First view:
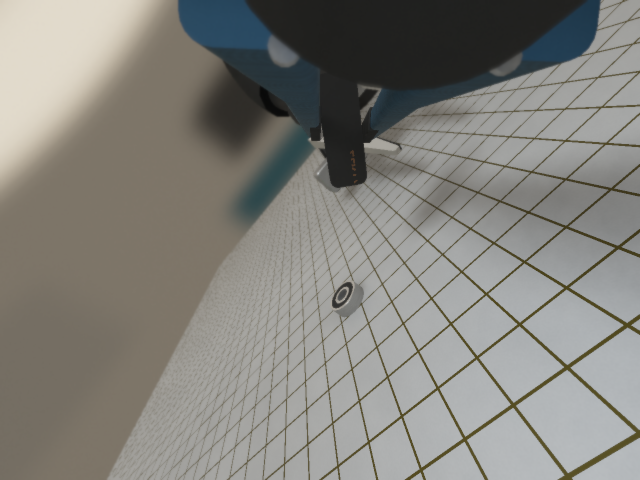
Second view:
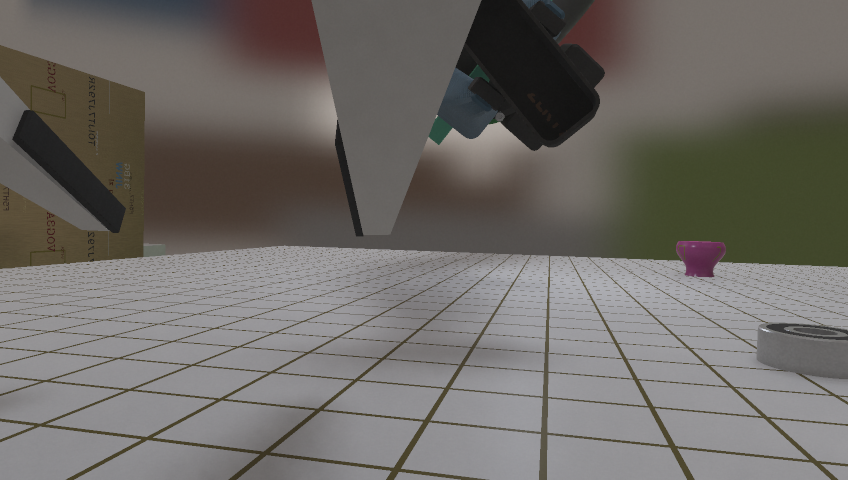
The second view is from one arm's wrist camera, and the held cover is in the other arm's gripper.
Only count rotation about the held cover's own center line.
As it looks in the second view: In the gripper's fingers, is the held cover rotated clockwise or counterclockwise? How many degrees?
12 degrees clockwise

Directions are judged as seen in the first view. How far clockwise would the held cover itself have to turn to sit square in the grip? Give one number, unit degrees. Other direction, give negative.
12

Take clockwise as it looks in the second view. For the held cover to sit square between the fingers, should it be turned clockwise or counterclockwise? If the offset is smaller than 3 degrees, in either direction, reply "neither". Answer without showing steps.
Counterclockwise

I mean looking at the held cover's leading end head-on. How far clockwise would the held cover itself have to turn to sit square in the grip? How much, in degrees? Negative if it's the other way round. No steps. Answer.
-12
